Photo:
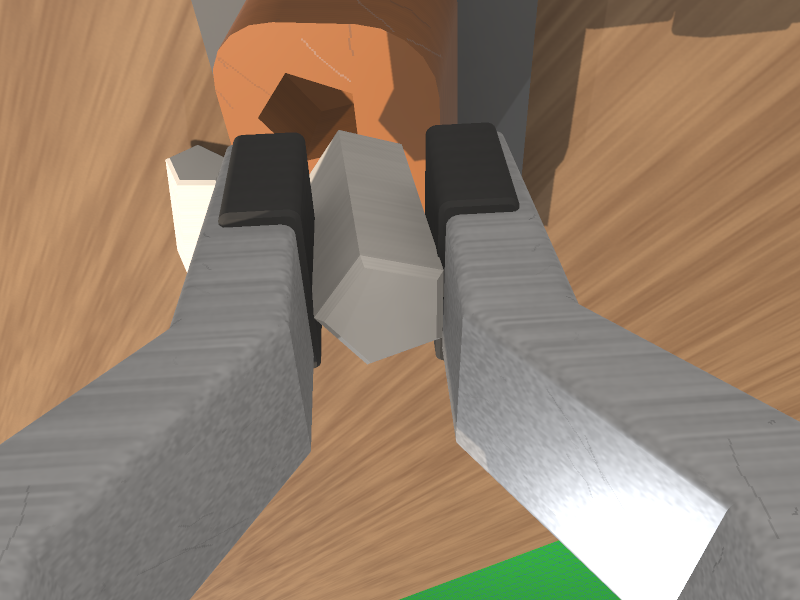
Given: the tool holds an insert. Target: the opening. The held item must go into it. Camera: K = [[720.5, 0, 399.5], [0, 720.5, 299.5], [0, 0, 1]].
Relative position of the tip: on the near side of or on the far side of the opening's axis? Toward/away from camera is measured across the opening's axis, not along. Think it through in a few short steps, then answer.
Tip at [358, 174], opening at [311, 120]
Gap along the axis ≈ 11.9 mm
Pushed straight in, it lands at [372, 125]
Its miss has a component of 16.0 px to the near side
Scale that way ≈ 4.99 px/mm
Offset = 16.0 / 4.99 = 3.2 mm
Answer: near side
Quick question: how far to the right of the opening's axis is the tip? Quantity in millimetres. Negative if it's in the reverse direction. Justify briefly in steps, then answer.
Tip at [358, 174], opening at [311, 120]
Gap along the axis ≈ 11.9 mm
Pushed straight in, it lands at [372, 125]
Its miss has a component of 59.2 px right
Scale that way ≈ 6.37 px/mm
Offset = 59.2 / 6.37 = 9.3 mm
Answer: 9.3
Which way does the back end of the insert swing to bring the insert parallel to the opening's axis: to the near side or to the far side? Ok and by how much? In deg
far side, 19 deg
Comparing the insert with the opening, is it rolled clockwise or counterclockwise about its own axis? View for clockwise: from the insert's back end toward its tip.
clockwise
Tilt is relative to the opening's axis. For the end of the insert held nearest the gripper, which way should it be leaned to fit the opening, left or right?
left
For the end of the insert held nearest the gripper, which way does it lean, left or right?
right
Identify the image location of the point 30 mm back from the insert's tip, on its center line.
[381, 291]
